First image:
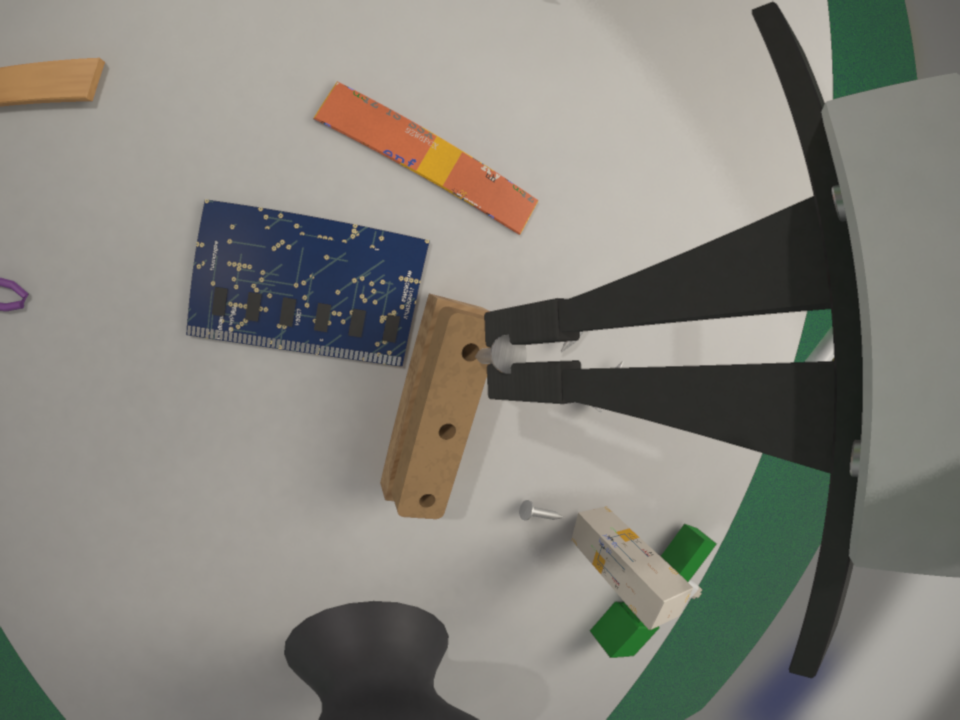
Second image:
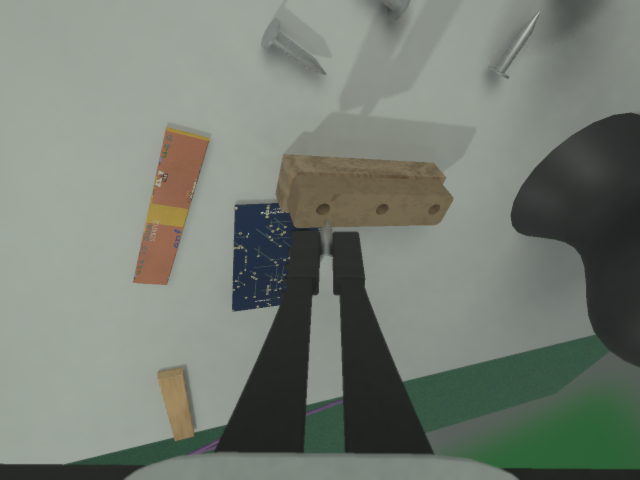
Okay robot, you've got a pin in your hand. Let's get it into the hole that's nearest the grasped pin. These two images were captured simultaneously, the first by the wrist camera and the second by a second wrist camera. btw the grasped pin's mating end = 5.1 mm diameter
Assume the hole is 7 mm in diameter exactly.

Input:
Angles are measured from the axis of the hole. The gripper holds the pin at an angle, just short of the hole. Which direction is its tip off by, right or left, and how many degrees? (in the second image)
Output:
Right, 16 degrees
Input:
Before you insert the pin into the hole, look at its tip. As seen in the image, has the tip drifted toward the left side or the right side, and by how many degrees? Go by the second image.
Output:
The right side, 16 degrees
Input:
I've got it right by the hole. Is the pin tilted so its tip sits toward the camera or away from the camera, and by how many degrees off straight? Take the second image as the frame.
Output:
Tip away from the camera, 6°
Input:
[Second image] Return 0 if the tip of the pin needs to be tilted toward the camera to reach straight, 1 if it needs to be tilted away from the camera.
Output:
0
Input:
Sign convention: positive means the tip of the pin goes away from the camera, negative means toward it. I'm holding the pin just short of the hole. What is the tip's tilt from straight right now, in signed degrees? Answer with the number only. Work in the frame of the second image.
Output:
6
